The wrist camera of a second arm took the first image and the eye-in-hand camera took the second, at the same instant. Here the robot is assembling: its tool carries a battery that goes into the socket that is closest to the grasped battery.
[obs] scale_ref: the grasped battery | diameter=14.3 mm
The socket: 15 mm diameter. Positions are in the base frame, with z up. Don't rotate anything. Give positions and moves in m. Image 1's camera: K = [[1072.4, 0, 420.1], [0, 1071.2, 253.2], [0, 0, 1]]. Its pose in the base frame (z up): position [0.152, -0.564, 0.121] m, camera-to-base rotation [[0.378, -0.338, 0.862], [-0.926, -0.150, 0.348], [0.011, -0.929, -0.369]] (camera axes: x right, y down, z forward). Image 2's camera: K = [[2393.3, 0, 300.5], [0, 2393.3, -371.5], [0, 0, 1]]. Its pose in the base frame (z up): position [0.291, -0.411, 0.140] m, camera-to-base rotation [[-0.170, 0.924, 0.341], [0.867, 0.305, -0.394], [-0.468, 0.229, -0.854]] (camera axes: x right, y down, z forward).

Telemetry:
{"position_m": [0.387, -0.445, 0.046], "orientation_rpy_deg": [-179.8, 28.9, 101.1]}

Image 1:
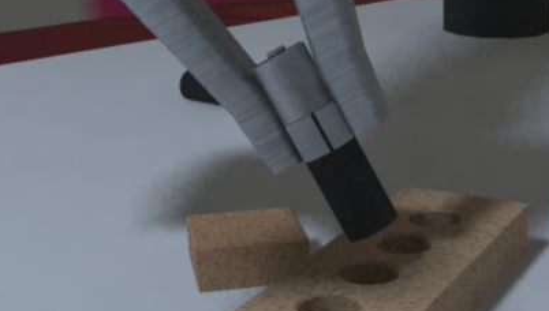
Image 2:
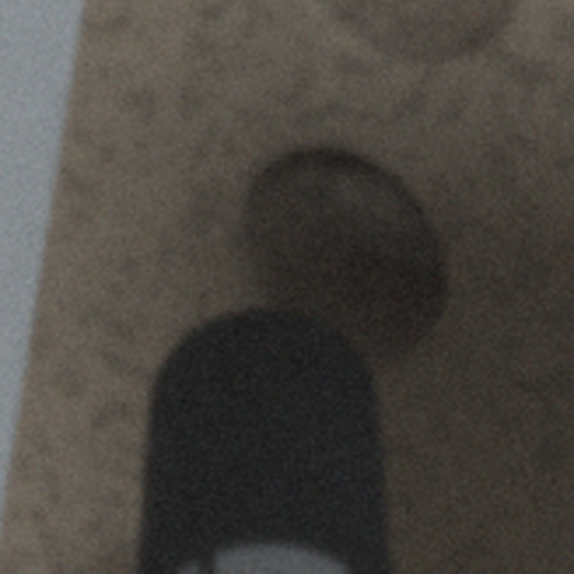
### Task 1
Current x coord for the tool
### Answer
0.387 m
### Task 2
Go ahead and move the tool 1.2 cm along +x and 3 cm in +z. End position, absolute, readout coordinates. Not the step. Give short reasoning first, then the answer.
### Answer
Now at [0.387, -0.445, 0.046]
Move by [0.012, 0.000, 0.030]
x: 0.387 + 0.012 = 0.399
y: -0.445 + 0.000 = -0.445
z: 0.046 + 0.030 = 0.076
Answer: [0.399, -0.445, 0.076]
